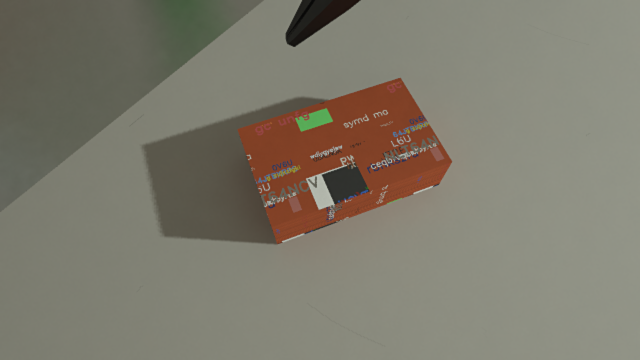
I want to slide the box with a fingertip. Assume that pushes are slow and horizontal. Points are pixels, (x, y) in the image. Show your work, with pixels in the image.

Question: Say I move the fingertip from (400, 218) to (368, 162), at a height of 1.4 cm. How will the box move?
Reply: Center of mass: (341, 157)
Looking along the push, its line passes 2.1 cm right of the center of mass.
Pushing on the right turns it counterclockwise.
Answer: It slides, and turns counterclockwise by about 25° (seen from above).
